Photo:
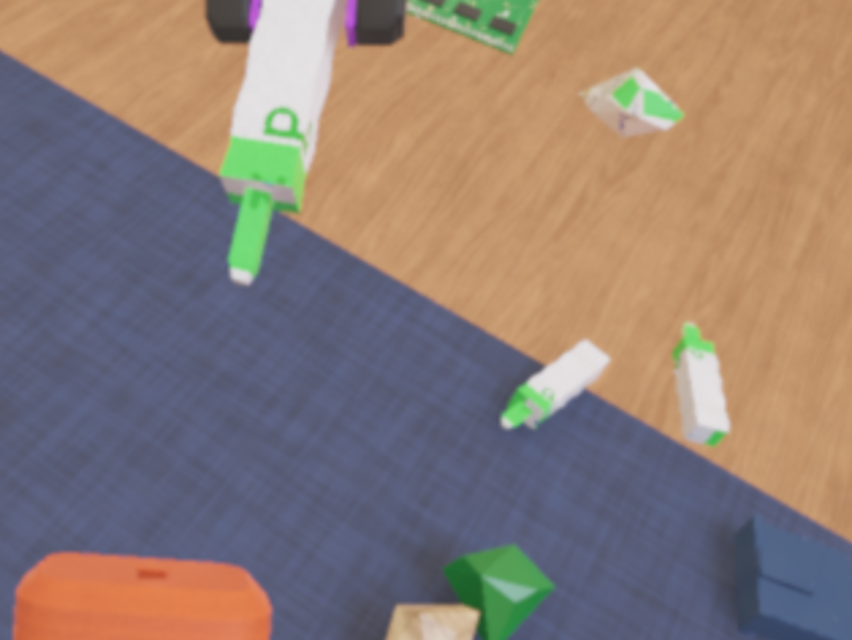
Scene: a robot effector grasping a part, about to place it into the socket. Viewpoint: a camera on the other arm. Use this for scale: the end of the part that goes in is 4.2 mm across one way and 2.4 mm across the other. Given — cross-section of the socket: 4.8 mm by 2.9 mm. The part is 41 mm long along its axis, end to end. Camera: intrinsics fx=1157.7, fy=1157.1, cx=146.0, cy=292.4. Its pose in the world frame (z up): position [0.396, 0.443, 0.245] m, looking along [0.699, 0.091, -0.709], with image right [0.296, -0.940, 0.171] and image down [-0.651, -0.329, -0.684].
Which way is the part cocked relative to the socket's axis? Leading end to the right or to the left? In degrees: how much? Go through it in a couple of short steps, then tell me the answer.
Leading end at x=240, y=282
20 mm back along its center line: x=283, y=97
If it were straight, that would be at x=253, y=82
The difference has a component of 32.3 px to the right
At about 9.91 px/mm, that's 32.3 / 9.91 = 3.3 mm
Its back end leans asin(3.3 / 20) = 9° that way, so its leading end points to the left
Answer: 9 degrees left
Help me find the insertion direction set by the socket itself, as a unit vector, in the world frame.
[-0.68, -0.27, -0.68]
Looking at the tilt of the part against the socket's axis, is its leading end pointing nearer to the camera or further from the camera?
Nearer
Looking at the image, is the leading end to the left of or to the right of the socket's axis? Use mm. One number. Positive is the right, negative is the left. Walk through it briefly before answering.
Leading end at x=240, y=282, socket at x=152, y=573
Gap along the axis ≈ 30.1 mm
Pushed straight in, it lands at x=220, y=584
Its miss has a component of 68.0 px to the right
Scale that way ≈ 9.99 px/mm
Offset = 68.0 / 9.99 = 6.8 mm
Answer: 6.8
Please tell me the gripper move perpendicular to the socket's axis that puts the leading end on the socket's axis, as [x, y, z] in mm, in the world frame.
[0.4, 6.7, -3.0]
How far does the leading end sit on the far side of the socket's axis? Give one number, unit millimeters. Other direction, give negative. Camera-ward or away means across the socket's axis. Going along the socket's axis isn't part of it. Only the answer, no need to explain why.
-2.7
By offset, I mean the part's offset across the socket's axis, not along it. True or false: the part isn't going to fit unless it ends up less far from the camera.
False
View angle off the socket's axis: 78 degrees
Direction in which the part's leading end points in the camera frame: [-0.24, 0.95, -0.19]
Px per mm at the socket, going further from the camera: 2.2
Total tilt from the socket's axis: 14 degrees
